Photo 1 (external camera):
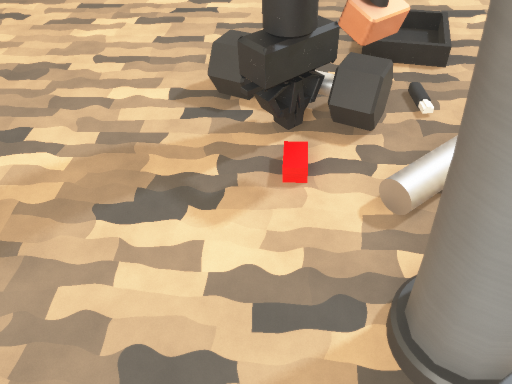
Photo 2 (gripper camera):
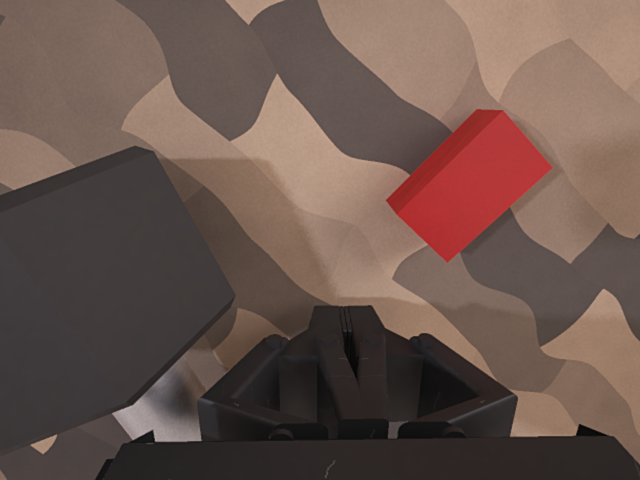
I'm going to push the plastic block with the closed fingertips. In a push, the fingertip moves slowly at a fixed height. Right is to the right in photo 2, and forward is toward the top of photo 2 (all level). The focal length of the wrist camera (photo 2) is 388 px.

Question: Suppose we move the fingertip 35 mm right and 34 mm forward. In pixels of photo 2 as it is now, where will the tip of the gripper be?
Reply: (449, 245)

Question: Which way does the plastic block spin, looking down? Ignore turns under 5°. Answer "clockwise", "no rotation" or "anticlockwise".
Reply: anticlockwise
